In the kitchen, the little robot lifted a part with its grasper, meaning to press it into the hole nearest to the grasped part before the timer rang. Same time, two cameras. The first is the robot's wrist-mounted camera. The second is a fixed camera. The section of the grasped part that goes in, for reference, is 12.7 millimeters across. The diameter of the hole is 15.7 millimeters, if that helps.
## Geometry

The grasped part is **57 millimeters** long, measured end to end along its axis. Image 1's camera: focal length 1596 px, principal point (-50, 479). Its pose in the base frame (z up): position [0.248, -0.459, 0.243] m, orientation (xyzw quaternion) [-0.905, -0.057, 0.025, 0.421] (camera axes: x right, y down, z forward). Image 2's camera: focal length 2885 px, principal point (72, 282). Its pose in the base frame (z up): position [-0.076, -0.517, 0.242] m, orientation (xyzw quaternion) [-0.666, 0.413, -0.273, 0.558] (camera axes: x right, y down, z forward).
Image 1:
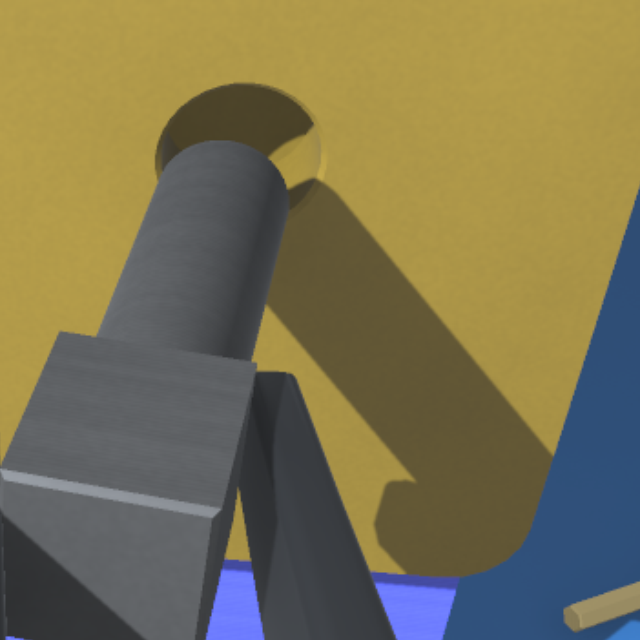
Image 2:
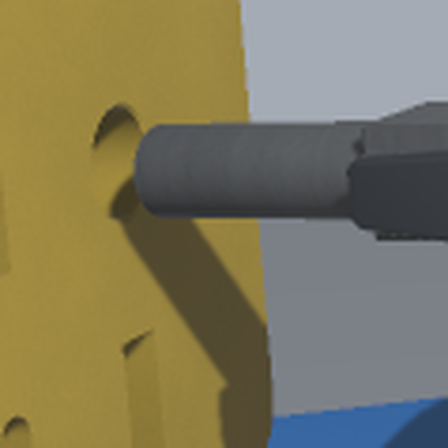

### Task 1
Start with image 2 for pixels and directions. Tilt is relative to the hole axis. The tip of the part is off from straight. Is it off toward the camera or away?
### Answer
away
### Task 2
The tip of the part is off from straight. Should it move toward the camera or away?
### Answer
toward
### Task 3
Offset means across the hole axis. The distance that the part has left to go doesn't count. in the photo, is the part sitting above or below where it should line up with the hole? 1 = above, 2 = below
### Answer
2
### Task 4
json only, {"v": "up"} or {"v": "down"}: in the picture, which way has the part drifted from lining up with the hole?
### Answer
{"v": "down"}
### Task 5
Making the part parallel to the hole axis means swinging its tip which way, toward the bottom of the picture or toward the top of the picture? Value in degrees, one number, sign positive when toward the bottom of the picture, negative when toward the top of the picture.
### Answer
-0.9
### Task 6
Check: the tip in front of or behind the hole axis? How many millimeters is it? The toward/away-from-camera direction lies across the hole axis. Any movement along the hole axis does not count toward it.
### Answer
In front, 1.7 mm
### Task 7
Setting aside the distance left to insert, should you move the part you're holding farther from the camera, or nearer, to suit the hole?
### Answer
Farther
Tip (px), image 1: (221, 202)
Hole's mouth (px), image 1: (240, 161)
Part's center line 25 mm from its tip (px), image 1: (178, 335)
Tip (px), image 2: (162, 170)
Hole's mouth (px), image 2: (121, 164)
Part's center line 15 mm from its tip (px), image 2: (251, 170)
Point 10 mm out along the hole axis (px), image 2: (185, 165)
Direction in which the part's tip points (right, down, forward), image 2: [-0.76, -0.02, 0.65]
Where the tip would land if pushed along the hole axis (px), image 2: (115, 169)
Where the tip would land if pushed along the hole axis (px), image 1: (221, 163)
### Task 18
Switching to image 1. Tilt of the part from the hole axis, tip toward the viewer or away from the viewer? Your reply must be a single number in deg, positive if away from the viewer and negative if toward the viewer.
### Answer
4.1
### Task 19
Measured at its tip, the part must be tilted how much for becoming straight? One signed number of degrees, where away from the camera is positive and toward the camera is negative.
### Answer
-4.1°
